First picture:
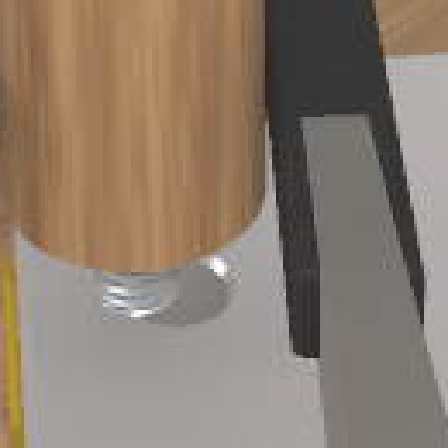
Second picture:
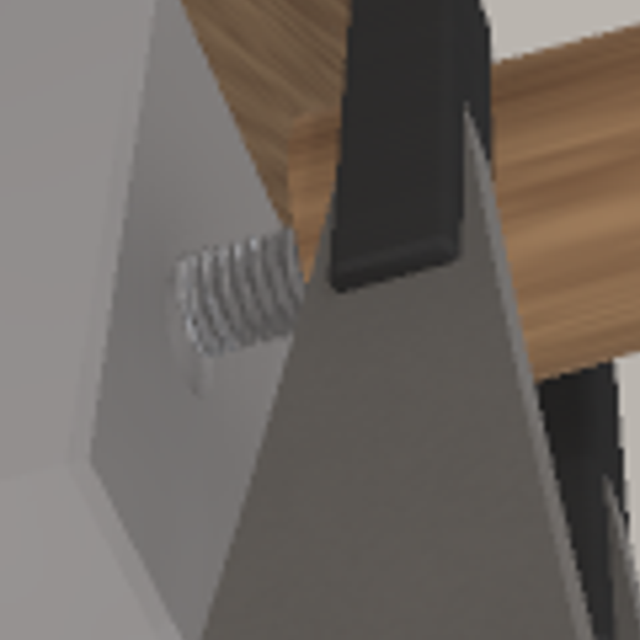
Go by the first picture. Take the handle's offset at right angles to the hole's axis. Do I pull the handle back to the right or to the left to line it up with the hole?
right
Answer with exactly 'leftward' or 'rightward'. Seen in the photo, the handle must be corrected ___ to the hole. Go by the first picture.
rightward
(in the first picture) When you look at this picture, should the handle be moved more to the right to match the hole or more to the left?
right
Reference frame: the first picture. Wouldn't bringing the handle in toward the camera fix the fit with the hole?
No
